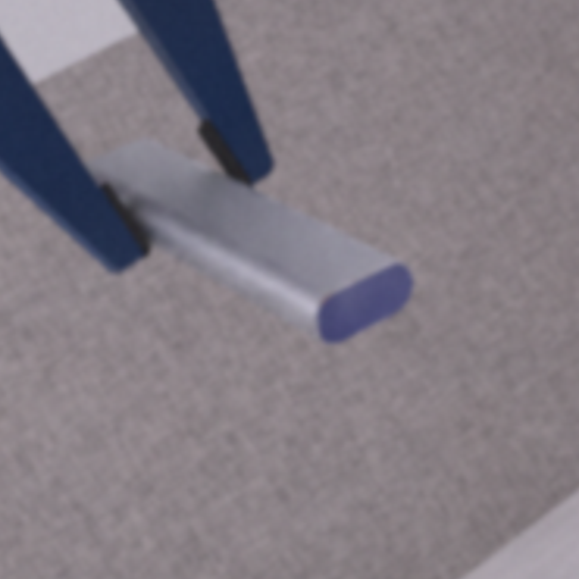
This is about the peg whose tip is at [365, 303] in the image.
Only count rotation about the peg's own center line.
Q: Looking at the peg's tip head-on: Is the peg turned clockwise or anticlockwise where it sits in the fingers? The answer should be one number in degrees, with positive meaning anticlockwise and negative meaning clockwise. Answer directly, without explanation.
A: -11.9

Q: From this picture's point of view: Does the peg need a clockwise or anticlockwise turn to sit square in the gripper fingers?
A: anticlockwise

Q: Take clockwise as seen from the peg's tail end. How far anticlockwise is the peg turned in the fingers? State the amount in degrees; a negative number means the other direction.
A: +11.9
